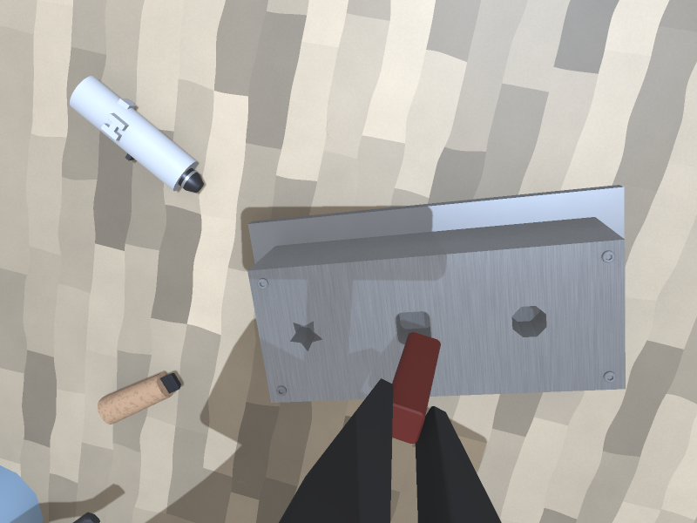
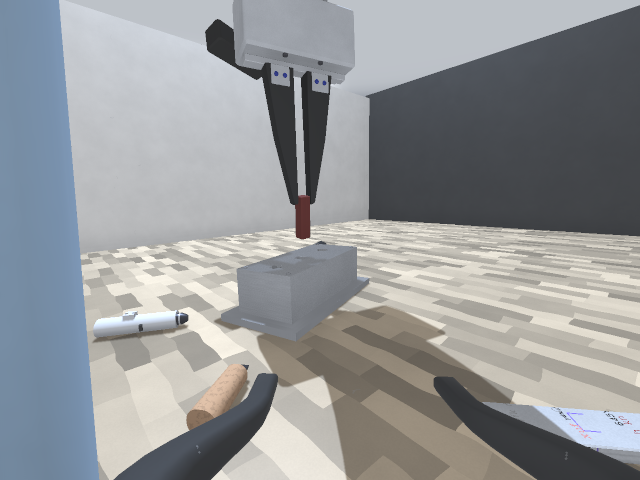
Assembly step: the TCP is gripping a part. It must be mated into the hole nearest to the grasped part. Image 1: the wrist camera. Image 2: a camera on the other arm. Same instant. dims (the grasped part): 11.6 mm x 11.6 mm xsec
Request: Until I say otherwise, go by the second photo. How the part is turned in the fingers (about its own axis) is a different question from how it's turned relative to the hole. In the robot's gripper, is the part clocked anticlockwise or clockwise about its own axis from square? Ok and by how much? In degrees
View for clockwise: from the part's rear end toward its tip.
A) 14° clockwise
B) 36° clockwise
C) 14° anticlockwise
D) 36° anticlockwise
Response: C
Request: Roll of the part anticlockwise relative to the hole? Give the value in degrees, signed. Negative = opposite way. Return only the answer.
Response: -20
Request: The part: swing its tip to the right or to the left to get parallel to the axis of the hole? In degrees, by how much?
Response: Right, 1°
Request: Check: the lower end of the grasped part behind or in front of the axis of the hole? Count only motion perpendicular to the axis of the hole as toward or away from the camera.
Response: Behind
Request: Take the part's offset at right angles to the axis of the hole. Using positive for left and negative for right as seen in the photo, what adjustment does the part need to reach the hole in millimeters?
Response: +1.7 mm
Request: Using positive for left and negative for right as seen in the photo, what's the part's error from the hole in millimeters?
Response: -1.7 mm
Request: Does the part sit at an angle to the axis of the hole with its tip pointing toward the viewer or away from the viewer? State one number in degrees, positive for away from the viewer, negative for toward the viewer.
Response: 9
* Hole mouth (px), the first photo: (413, 328)
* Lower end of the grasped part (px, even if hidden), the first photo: (421, 349)
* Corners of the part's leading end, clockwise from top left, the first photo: (410, 331), (440, 340), (432, 366), (403, 356)
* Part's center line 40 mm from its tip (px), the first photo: (402, 420)
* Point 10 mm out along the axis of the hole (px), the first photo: (412, 339)
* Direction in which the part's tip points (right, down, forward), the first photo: [0.25, -0.37, 0.89]
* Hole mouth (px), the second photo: (301, 257)
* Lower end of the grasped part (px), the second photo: (303, 237)
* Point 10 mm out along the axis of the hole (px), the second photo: (301, 247)
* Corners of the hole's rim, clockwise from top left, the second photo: (293, 258), (300, 255), (310, 256), (303, 259)
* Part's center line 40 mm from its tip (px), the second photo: (302, 197)
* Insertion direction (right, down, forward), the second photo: [0.02, 0.99, 0.16]
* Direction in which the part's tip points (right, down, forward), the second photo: [-0.01, 0.95, 0.30]
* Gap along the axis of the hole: 19.8 mm
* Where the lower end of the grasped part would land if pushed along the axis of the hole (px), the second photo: (303, 256)
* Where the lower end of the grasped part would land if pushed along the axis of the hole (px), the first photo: (423, 327)
